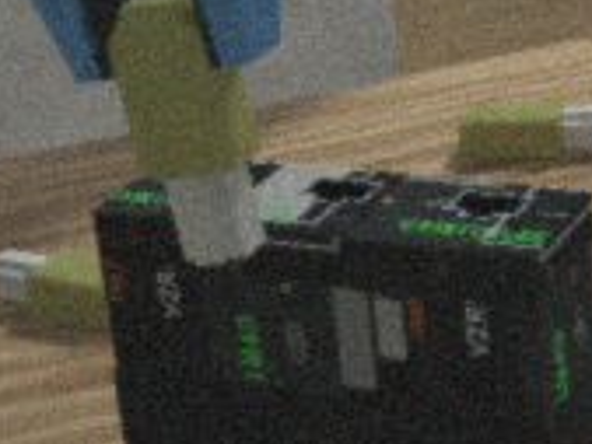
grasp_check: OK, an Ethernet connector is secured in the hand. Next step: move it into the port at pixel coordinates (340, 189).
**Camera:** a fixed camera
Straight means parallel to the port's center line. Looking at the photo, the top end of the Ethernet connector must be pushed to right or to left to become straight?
right

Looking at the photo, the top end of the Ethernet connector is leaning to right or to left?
left

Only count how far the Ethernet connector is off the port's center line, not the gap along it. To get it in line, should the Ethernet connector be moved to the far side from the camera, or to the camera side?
To the far side from the camera, 29.0 mm.

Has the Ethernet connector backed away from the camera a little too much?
No

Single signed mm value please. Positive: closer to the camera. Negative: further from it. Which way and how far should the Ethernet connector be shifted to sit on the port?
-29.0

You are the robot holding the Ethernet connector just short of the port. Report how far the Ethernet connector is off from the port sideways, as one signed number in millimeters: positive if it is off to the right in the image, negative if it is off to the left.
-20.1 mm

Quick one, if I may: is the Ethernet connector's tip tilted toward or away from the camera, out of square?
Toward

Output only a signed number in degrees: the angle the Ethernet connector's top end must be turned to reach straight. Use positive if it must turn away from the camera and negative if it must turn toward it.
-6

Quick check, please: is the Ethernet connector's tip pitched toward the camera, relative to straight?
Yes
